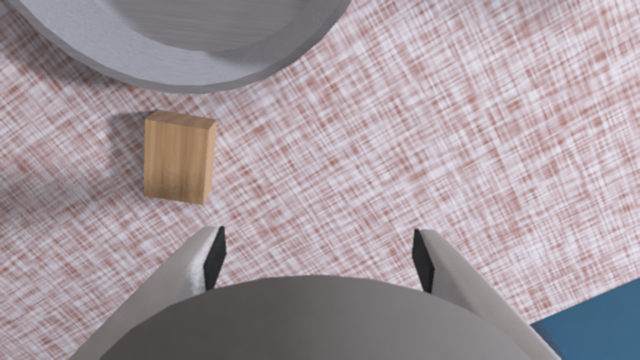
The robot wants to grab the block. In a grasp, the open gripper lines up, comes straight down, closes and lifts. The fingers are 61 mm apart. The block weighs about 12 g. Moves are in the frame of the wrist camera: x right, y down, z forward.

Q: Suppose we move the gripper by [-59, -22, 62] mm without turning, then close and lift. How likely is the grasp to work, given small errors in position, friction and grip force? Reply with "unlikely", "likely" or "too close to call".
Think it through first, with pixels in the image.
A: Open fingertips: [127, 173] and [257, 175]
Their height above the table: 22 mm
Way in: clear.
Between the pads: nothing. They close 3 mm short of it.
Answer: unlikely
